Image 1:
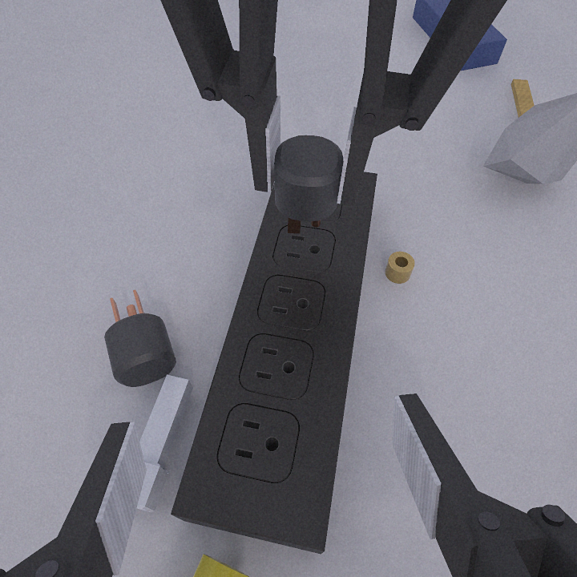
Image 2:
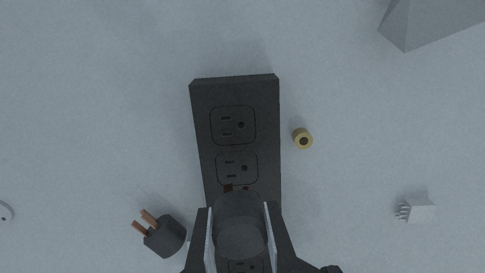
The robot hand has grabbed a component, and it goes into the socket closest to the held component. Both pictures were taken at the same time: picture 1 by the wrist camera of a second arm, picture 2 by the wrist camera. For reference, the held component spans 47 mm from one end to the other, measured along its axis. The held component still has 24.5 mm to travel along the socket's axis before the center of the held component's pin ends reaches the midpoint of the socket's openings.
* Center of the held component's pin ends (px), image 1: [304, 223]
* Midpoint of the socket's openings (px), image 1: [304, 247]
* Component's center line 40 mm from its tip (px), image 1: [308, 166]
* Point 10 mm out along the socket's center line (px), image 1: [304, 236]
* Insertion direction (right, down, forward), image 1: [0.01, 0.55, 0.84]
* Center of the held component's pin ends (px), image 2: [237, 190]
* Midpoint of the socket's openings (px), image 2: [237, 168]
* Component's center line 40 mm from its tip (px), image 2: [239, 233]
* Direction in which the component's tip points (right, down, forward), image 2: [-0.08, -0.40, 0.91]
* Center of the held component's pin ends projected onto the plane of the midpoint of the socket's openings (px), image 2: [237, 172]
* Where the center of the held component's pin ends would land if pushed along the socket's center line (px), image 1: [303, 251]
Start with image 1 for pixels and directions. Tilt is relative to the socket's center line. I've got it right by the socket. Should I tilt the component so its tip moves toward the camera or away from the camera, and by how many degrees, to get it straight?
Tip toward the camera, 2°
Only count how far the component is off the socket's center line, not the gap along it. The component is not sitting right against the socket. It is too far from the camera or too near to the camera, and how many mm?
Too near to the camera, by 3 mm.
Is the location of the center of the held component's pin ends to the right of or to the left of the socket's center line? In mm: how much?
0 mm
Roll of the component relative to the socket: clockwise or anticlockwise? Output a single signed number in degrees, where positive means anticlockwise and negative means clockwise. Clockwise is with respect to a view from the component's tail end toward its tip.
8
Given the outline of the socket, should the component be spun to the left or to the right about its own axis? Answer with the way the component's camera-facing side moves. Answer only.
Left
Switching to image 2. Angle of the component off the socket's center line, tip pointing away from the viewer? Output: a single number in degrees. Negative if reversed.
-2
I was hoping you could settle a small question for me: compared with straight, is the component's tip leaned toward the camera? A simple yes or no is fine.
Yes
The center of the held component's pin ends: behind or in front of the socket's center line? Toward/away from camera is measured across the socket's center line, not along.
Behind
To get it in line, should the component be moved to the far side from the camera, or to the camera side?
To the camera side, 3 mm.
